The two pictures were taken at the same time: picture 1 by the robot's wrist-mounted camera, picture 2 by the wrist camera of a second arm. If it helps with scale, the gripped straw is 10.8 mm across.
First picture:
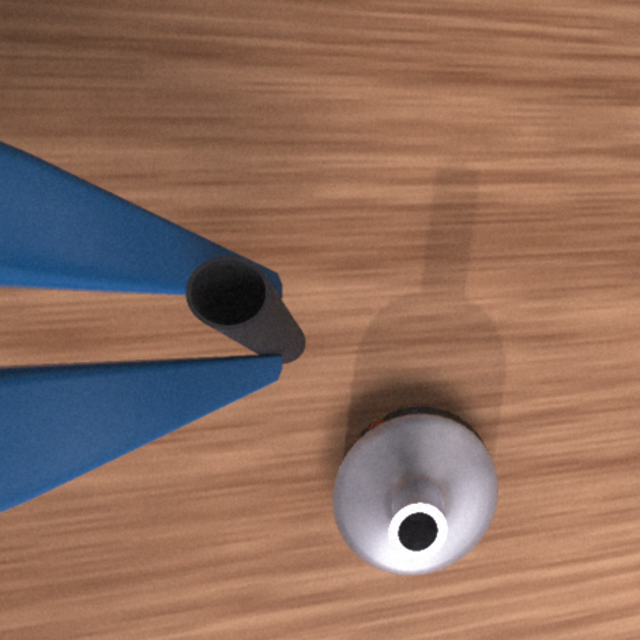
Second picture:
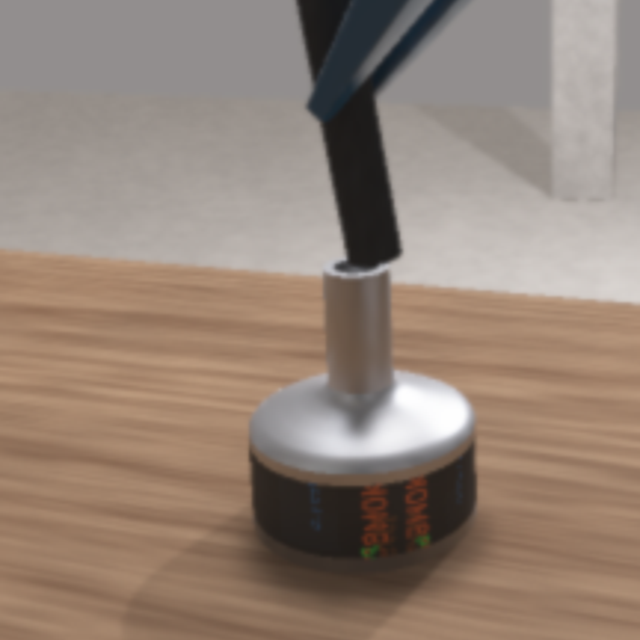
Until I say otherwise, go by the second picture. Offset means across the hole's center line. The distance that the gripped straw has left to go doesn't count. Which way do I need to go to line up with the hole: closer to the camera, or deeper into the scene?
Deeper into the scene.

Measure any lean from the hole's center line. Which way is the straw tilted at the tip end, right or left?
Right

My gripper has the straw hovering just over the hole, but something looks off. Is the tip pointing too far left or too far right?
Too far right.

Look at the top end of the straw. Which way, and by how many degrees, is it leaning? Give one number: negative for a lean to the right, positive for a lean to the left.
+8°

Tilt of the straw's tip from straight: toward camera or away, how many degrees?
Away, 4°

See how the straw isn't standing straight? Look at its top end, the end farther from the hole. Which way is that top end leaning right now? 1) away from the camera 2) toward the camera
2

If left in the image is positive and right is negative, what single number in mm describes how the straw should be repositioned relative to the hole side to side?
+4.1 mm

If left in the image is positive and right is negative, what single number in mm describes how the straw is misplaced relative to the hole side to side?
-4.1 mm

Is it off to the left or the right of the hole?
right
